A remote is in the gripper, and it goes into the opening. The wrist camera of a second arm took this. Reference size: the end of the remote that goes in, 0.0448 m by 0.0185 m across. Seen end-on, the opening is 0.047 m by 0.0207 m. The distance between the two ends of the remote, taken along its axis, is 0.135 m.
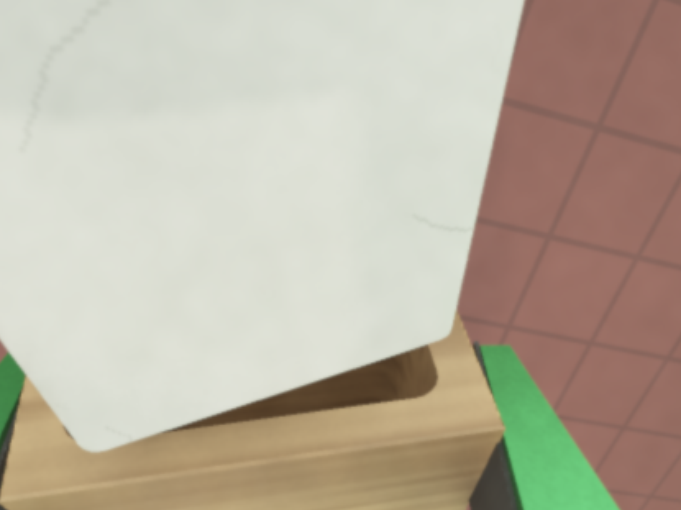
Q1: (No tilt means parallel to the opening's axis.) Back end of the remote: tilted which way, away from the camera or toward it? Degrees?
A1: Away from the camera, 2°
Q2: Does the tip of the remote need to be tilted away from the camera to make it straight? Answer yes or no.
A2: yes
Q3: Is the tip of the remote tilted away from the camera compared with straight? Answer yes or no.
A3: no
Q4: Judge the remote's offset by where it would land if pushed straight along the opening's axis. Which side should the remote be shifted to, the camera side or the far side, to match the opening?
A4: The far side, 2 mm.
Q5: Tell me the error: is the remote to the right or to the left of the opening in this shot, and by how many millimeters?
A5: To the right, 1 millimeter
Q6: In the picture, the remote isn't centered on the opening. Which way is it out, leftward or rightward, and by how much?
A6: Rightward, 1 mm
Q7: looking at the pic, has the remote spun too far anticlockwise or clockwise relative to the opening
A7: anticlockwise
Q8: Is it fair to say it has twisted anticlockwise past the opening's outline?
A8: Yes
